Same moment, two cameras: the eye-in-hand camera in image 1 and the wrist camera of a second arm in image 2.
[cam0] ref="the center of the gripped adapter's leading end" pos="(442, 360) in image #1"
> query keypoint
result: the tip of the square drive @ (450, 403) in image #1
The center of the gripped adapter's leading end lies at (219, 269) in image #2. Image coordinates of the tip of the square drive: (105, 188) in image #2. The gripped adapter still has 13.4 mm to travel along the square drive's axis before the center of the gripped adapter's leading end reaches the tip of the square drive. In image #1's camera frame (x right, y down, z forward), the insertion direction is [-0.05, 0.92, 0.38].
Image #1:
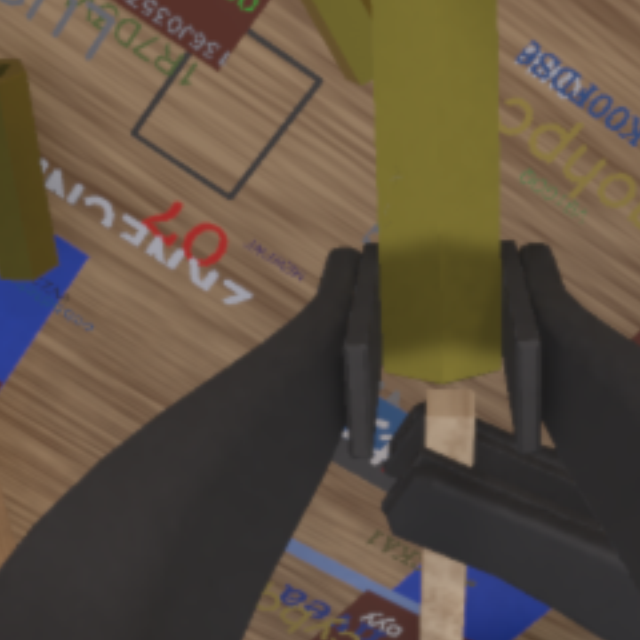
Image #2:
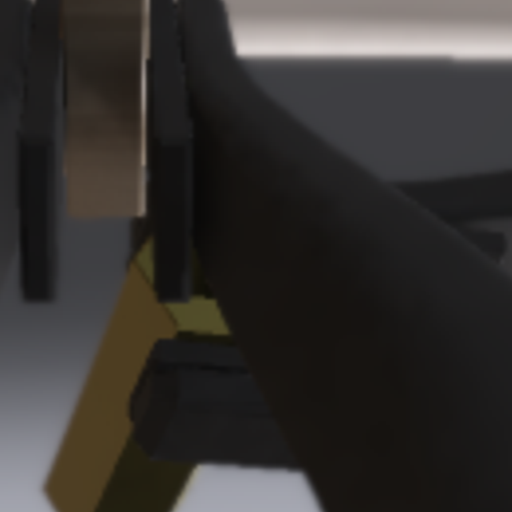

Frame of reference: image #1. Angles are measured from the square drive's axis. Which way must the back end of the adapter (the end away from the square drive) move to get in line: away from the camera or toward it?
Toward it
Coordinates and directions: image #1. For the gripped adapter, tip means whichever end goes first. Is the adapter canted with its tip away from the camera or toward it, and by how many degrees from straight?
Tip toward the camera, 12°
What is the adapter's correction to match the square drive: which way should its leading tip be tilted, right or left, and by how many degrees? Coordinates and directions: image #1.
Left, 3 degrees
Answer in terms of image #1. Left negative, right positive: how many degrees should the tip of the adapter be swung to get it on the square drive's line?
-3°
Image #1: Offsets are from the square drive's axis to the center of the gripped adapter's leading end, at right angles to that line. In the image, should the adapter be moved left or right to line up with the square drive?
Right
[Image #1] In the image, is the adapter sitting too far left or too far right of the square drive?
Left
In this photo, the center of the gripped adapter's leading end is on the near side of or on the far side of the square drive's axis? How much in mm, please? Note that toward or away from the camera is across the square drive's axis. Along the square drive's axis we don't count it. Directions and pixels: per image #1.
10.2 mm to the near side
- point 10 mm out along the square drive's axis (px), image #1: (453, 339)
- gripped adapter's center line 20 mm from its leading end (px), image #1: (438, 198)
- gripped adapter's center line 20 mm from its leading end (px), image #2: (167, 380)
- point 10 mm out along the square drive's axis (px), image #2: (105, 261)
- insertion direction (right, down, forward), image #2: [0.02, -0.78, -0.63]
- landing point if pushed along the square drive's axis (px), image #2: (225, 172)
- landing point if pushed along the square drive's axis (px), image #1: (439, 449)
